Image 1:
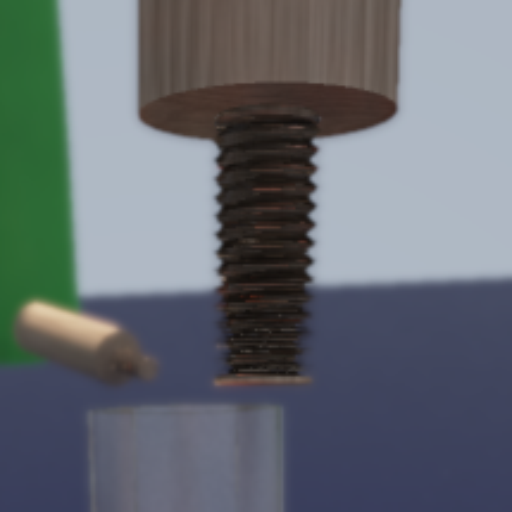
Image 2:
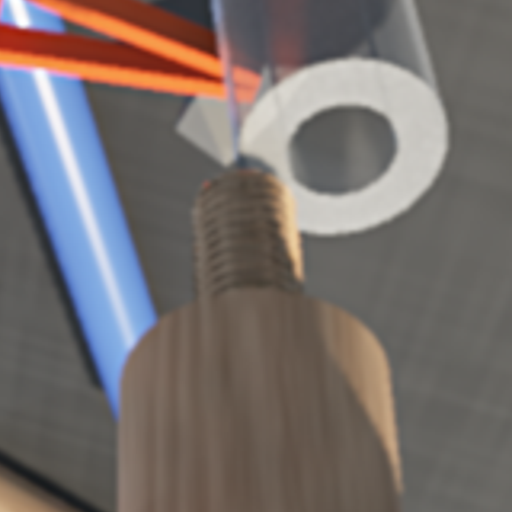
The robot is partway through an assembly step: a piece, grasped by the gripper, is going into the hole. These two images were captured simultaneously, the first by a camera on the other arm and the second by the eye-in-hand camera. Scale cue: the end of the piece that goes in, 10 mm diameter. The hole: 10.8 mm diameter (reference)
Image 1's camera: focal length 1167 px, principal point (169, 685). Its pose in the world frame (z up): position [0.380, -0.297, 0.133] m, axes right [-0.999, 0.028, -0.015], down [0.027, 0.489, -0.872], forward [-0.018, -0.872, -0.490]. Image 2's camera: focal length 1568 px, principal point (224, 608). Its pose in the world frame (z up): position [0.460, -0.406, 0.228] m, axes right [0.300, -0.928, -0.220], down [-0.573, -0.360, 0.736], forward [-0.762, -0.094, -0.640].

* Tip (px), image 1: (262, 385)
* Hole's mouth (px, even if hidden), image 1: (184, 409)
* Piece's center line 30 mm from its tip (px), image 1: (268, 40)
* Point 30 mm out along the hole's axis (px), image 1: (178, 94)
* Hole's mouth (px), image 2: (341, 151)
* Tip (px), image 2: (244, 208)
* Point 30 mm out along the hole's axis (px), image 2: (390, 383)
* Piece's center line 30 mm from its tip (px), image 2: (256, 444)
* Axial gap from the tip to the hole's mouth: 1.7 mm
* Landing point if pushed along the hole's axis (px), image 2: (242, 196)
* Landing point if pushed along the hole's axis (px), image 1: (263, 403)
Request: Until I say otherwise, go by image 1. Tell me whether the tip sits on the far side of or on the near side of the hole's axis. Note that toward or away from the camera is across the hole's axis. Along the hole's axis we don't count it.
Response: Near side
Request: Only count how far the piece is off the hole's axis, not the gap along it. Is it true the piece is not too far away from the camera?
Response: Yes
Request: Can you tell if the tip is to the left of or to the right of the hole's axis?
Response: Right
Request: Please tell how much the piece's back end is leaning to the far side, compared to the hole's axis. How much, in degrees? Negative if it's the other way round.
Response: -3.5
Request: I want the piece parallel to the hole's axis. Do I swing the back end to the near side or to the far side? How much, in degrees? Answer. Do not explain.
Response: Far side, 3.5 degrees
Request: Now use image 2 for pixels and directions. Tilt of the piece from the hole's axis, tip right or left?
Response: Right
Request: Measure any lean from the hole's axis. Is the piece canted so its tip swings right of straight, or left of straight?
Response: Right
